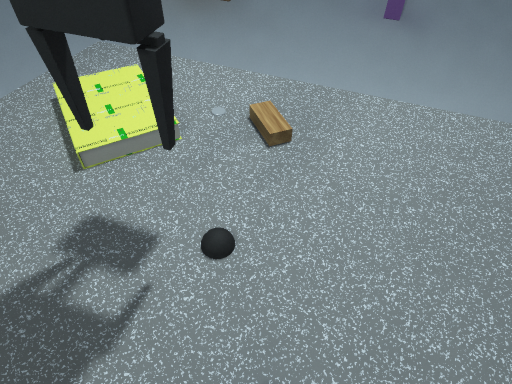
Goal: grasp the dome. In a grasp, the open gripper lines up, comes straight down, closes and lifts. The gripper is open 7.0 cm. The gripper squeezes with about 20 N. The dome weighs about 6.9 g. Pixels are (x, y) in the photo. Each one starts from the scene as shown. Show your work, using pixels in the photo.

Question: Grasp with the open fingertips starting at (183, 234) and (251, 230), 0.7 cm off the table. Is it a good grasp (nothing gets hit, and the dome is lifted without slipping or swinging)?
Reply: Way in: clear.
The fingers overlap it by 0.9 cm from their tips.
They meet a corner or a slope.
That's too steep for friction to hold.
Answer: No

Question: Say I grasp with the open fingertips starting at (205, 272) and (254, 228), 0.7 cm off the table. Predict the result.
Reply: Way in: clear.
The fingers overlap it by 0.3 cm from their tips.
They only catch its edge, so the first finger pushes it aside.
Answer: A finger catches its edge, and pushes it aside.
